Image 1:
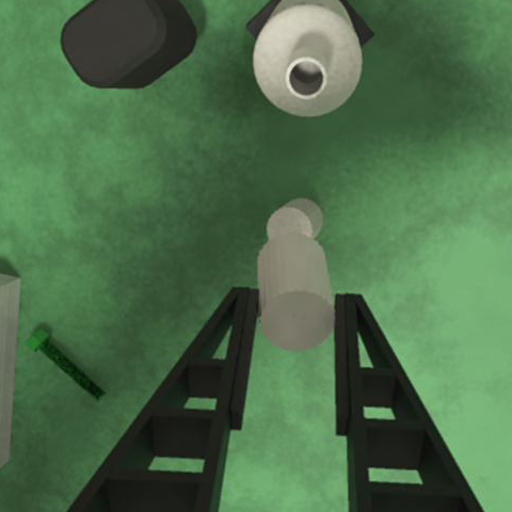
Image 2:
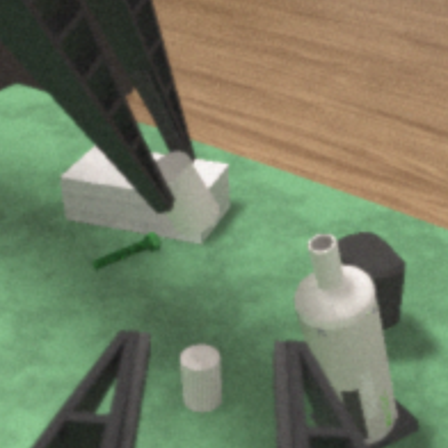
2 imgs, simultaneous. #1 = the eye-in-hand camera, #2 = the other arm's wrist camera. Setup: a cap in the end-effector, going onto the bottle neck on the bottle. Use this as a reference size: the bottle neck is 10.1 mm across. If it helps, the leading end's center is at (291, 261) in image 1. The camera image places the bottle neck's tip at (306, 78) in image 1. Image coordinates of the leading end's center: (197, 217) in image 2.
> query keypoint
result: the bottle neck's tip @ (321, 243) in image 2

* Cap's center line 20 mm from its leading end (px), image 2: (172, 178)
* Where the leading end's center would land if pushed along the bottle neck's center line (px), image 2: (206, 242)
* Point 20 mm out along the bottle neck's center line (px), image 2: (311, 198)
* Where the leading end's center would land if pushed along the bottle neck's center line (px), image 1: (293, 243)
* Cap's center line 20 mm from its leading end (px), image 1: (296, 309)

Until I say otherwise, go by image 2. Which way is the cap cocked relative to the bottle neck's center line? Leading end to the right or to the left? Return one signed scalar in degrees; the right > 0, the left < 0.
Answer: 10

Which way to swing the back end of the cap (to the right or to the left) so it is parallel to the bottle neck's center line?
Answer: Right

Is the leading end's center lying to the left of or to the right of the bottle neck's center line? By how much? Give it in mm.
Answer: Left, 39.2 mm

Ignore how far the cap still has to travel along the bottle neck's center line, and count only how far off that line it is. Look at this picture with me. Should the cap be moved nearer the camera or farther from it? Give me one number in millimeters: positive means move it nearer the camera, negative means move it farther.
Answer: +18.7 mm

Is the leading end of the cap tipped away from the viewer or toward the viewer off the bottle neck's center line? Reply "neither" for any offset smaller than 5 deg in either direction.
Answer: neither
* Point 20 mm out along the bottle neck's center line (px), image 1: (304, 94)

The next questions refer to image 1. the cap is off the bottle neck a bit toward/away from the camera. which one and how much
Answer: away, 43.4 mm

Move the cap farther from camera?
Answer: No
